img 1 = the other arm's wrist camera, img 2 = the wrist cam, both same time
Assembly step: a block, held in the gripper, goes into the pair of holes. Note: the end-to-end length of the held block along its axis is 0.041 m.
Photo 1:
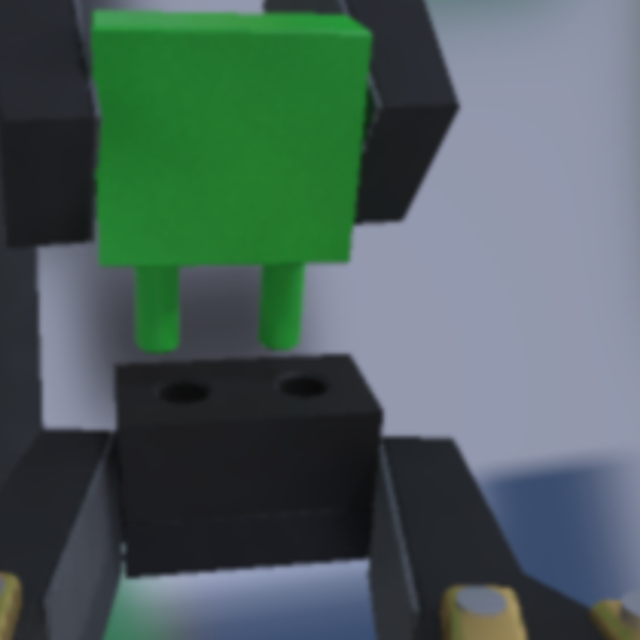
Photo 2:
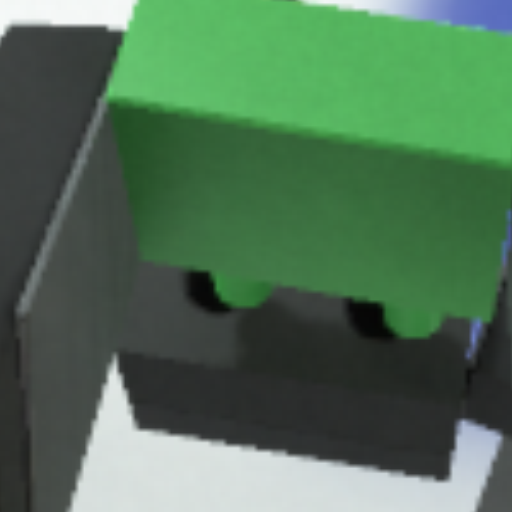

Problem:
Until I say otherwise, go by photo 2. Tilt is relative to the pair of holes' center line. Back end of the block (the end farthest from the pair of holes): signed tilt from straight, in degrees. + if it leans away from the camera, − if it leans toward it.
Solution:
2°
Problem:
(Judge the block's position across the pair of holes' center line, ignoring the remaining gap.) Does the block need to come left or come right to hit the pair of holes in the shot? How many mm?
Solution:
Left, 2.6 mm
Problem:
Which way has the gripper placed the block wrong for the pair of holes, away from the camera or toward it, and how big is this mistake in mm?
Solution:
Toward the camera, 2.9 mm.
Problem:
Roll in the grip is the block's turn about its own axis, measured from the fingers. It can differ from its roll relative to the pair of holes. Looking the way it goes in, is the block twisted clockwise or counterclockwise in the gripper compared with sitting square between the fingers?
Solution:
It's twisted clockwise in the gripper.
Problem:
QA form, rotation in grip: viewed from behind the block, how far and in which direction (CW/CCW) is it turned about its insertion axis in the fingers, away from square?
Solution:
8° CW
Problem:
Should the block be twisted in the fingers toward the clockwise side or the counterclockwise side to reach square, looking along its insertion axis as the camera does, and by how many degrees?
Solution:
the counterclockwise side, 8 degrees
